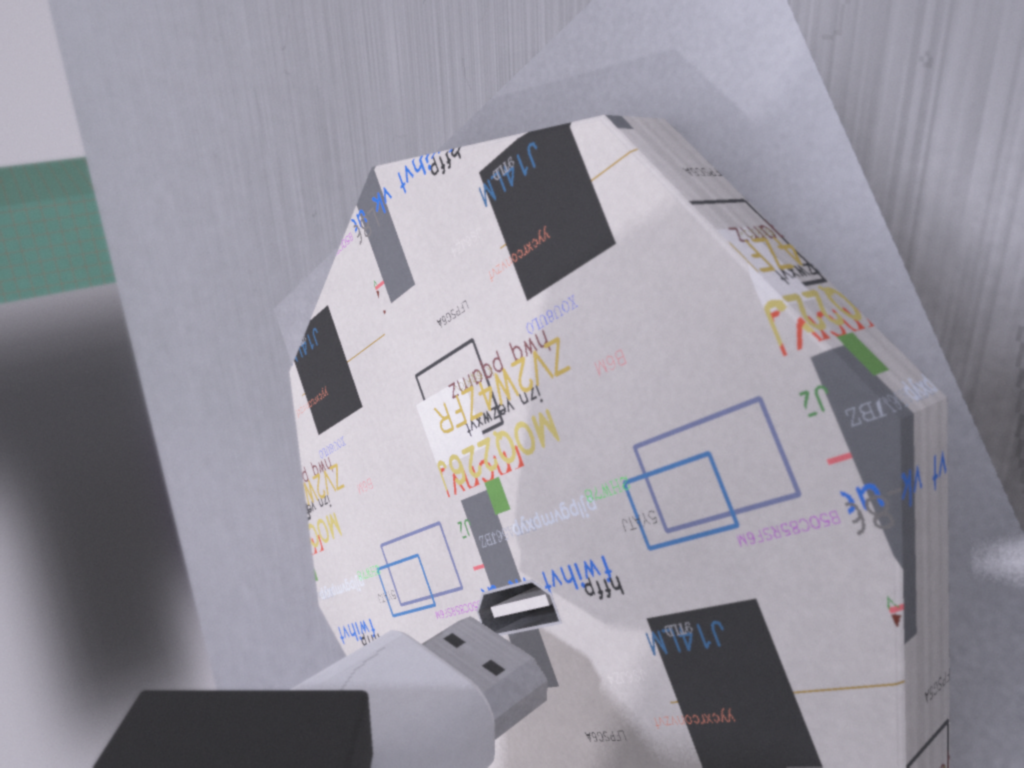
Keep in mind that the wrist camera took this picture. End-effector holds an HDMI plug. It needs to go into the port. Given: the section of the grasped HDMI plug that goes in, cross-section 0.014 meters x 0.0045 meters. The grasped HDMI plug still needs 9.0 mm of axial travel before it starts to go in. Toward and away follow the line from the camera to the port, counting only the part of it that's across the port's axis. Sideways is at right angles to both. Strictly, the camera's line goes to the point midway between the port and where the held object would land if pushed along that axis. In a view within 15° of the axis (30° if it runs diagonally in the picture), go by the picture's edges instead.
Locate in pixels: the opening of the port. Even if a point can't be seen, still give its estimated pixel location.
[514, 608]
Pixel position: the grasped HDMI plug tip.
[502, 651]
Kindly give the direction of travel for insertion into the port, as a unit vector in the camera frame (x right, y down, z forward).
[0.72, -0.17, 0.67]
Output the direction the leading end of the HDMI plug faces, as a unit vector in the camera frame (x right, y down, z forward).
[0.71, -0.29, 0.65]
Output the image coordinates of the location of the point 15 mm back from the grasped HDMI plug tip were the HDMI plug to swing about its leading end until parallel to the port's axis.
[392, 707]
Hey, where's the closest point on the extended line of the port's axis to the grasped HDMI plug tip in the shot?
[459, 634]
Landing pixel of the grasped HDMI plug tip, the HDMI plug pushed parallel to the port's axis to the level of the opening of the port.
[557, 622]
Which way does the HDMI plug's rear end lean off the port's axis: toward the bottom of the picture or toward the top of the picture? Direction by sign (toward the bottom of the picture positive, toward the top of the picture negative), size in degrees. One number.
6
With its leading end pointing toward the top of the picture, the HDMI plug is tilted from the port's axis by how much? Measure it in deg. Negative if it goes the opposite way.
6
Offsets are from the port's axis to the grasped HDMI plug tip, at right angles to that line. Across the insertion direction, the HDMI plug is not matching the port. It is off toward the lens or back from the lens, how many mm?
Toward the lens, 6.4 mm.
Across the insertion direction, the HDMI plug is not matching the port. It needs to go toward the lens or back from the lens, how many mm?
Back from the lens, 6.4 mm.
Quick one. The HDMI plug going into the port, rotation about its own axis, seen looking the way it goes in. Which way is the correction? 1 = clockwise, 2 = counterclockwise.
2
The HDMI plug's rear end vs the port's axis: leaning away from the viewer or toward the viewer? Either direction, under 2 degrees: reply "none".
away
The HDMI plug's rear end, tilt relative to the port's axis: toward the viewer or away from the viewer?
away
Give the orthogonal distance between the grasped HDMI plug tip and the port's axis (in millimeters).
7.4 mm
